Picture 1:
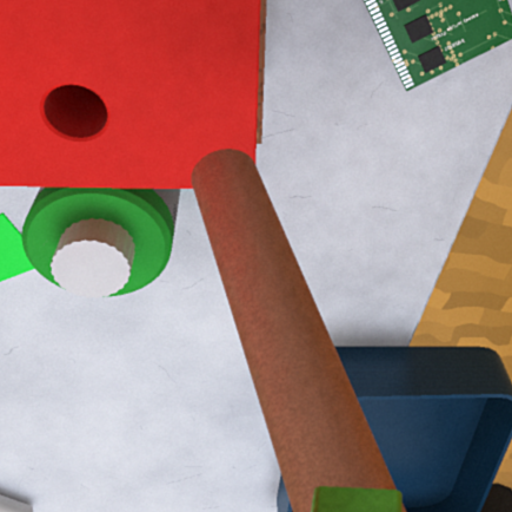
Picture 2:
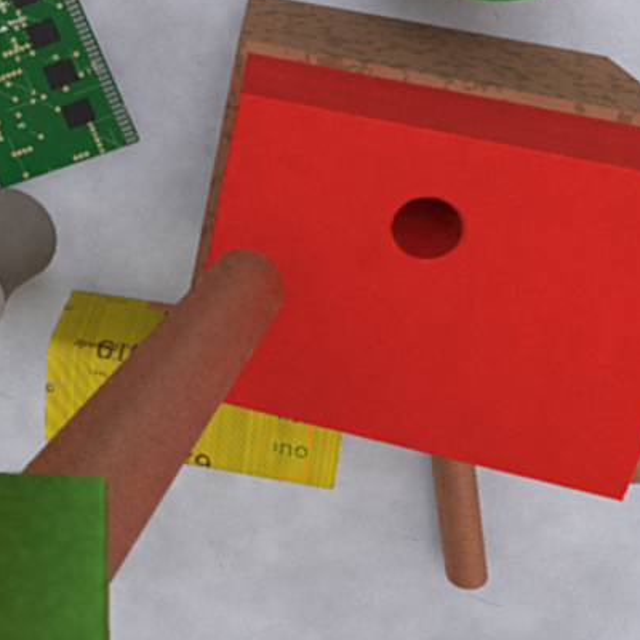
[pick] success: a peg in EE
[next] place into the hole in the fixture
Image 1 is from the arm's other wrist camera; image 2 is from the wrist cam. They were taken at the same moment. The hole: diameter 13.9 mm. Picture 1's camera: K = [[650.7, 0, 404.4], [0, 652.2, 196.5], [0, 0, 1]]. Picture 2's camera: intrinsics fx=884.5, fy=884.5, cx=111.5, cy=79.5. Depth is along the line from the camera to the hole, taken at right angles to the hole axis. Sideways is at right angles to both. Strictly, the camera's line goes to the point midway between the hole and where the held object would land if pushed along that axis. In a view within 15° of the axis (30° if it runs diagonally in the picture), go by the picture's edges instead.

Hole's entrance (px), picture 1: (75, 113)
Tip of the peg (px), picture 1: (224, 175)
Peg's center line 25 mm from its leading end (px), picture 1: (254, 257)
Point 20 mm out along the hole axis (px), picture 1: (55, 153)
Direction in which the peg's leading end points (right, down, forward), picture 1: [-0.41, -0.61, 0.68]
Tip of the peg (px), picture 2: (246, 286)
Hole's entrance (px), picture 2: (427, 230)
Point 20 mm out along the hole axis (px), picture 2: (443, 279)
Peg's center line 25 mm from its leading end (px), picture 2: (203, 342)
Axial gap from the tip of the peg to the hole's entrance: 33.1 mm
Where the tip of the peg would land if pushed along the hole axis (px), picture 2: (254, 206)
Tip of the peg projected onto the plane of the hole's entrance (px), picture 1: (227, 108)
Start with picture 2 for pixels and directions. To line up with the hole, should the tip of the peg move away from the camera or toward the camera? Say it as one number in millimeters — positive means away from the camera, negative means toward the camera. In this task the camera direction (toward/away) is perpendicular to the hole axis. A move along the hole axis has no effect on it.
8.2
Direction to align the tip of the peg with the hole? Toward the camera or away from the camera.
Away
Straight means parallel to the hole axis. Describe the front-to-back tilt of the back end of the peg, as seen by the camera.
Leaning toward the camera
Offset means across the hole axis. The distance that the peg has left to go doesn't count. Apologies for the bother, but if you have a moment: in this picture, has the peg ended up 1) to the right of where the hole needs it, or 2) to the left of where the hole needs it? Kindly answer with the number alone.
2
